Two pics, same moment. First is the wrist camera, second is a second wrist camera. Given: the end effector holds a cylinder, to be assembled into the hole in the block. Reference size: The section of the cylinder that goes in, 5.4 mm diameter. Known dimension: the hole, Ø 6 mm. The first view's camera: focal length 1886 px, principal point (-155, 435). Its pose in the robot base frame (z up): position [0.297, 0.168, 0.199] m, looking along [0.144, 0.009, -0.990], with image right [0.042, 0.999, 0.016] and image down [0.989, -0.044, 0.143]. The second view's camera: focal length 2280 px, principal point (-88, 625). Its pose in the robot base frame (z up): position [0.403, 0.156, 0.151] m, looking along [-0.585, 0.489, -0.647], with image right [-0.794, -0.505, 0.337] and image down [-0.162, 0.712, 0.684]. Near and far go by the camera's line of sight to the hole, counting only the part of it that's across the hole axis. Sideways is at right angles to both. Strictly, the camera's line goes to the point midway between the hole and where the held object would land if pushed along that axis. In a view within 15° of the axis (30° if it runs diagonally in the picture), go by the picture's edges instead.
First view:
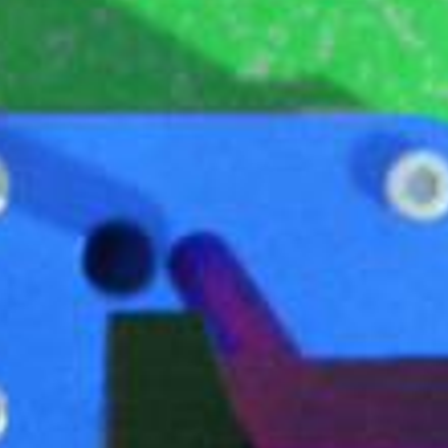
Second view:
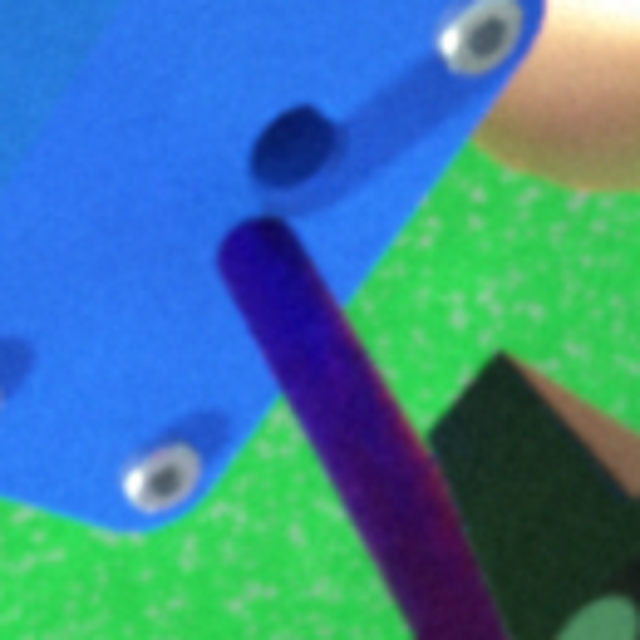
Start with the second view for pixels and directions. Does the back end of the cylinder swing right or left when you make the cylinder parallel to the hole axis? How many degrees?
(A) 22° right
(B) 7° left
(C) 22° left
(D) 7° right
D
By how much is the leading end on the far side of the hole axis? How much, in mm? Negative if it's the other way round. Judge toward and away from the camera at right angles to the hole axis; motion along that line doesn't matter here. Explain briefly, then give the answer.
Leading end at (257, 254), hole at (297, 152)
Gap along the axis ≈ 2.6 mm
Pushed straight in, it lands at (238, 233)
Its miss has a component of 16.2 px to the far side
Scale that way ≈ 11.49 px/mm
Offset = 16.2 / 11.49 = 1.4 mm
So: 1.4
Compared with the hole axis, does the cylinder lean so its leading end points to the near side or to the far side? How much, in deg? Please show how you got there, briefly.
If it were straight, the cylinder would be seen about 45° from end-on
It's seen about 34° from end-on
Its back end leans 45 - 34 = 11° to the near side, so its leading end points to the far side
So: Far side, 11°
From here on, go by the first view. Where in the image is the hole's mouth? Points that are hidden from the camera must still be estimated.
(118, 259)
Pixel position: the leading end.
(200, 264)
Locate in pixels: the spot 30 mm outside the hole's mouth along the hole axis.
(157, 282)
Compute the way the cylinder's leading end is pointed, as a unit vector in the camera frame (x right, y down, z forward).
[0.00, -0.37, 0.93]
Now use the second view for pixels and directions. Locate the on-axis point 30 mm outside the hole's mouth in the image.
(575, 428)
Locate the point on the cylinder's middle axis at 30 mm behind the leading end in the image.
(416, 532)
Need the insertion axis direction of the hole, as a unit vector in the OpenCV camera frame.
[-0.38, -0.63, 0.68]
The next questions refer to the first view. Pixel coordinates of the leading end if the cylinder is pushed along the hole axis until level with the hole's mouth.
(196, 262)
